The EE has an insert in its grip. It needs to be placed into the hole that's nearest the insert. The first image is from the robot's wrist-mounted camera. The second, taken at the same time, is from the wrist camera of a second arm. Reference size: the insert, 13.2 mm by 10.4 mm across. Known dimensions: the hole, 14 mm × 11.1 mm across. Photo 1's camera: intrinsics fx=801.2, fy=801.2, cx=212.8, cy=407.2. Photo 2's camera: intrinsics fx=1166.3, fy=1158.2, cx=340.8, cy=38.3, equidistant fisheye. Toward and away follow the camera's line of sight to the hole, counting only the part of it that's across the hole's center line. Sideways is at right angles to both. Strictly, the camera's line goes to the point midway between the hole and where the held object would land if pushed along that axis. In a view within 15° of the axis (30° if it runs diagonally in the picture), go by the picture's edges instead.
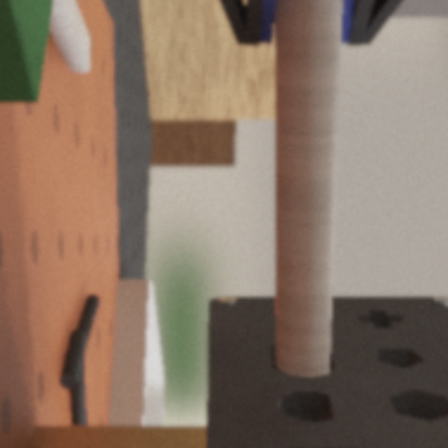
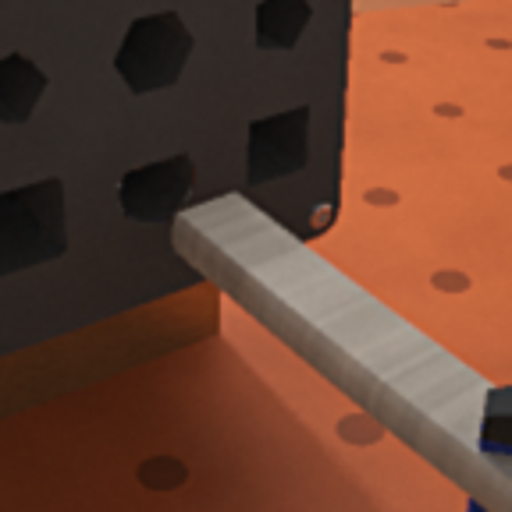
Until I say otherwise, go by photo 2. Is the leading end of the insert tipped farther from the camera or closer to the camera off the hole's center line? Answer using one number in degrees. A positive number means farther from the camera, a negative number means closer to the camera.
-3

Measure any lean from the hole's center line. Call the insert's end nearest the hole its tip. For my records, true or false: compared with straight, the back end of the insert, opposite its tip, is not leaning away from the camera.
False

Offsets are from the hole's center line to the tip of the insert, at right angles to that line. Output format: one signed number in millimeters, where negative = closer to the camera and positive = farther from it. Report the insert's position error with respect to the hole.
2.7

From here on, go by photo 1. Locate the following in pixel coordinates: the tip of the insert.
(307, 361)

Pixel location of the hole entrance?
(312, 404)

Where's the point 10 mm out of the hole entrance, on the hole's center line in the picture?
(314, 362)

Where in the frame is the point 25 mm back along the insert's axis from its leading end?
(310, 244)

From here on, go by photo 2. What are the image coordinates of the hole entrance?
(157, 185)

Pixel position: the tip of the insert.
(207, 222)

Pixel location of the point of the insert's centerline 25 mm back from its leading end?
(308, 305)

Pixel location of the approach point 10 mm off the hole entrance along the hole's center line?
(190, 213)

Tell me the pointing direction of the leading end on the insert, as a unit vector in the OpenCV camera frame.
[-0.65, -0.37, 0.66]

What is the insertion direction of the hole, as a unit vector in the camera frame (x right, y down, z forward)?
[-0.63, -0.34, 0.70]

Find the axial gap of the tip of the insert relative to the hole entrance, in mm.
11.3

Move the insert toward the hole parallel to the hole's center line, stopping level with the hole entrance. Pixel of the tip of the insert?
(169, 191)

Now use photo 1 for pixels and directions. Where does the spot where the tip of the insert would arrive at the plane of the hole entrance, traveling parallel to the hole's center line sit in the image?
(304, 409)
